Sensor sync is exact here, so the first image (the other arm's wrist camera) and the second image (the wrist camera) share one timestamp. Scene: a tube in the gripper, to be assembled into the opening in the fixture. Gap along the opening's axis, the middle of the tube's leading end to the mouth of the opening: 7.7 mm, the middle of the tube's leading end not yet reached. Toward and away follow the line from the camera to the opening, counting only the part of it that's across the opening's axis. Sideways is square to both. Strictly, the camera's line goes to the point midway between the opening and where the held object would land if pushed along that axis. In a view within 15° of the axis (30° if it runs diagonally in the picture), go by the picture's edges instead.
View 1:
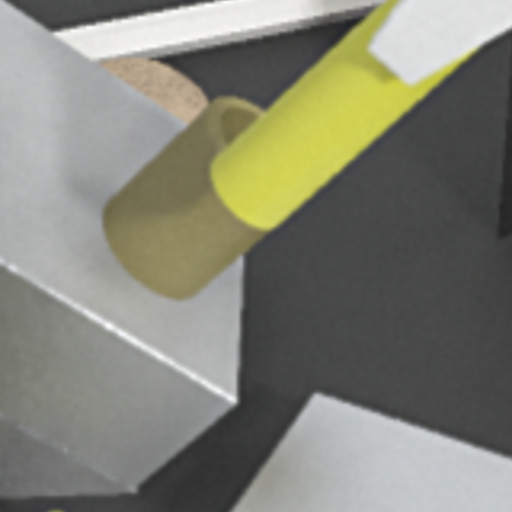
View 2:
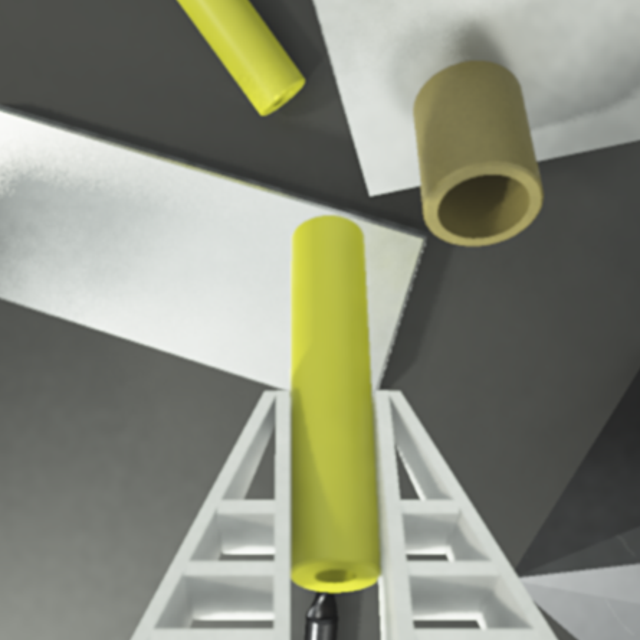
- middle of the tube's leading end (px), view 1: (246, 191)
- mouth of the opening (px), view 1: (260, 148)
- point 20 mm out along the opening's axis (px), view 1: (360, 56)
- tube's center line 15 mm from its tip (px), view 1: (329, 116)
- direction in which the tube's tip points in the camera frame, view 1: [-0.68, 0.60, 0.41]
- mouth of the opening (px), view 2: (483, 207)
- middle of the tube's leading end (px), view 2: (327, 240)
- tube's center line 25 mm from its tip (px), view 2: (331, 384)
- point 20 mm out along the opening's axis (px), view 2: (499, 312)
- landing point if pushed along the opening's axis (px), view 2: (326, 201)
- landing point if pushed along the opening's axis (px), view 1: (205, 228)
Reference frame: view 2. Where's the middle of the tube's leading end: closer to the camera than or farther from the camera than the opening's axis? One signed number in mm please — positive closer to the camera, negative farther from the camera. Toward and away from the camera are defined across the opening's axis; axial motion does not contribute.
5.7
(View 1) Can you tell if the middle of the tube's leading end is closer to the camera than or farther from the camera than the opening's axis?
closer
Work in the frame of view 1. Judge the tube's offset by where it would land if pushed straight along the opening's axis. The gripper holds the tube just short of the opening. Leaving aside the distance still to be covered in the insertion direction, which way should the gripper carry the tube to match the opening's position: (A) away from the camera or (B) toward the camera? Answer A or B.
A
